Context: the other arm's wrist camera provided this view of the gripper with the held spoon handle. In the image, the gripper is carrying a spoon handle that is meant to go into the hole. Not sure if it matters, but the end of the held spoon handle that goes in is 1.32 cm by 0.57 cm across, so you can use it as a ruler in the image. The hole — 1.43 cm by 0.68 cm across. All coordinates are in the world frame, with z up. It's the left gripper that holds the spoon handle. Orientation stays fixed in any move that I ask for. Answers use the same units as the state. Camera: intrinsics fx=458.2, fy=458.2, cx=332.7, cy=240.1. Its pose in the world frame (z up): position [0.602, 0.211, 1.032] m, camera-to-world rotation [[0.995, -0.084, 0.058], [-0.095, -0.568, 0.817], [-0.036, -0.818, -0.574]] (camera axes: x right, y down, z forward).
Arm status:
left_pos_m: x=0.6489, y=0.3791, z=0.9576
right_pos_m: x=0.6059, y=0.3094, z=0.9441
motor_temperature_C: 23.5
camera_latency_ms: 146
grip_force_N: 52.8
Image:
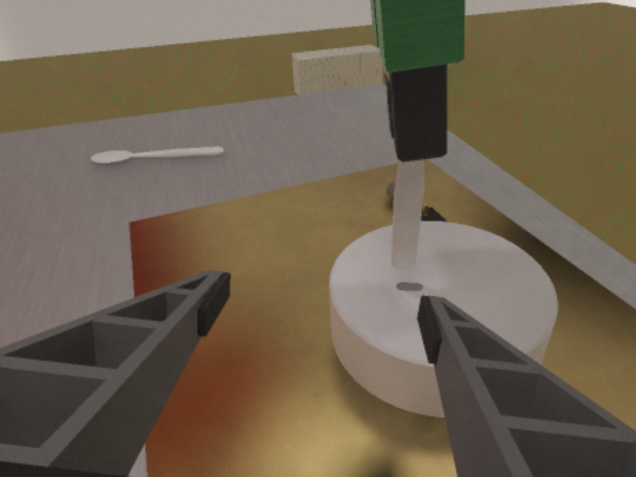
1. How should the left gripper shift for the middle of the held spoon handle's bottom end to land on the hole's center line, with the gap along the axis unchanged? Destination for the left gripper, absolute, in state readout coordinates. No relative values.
x=0.6526, y=0.3779, z=0.9576
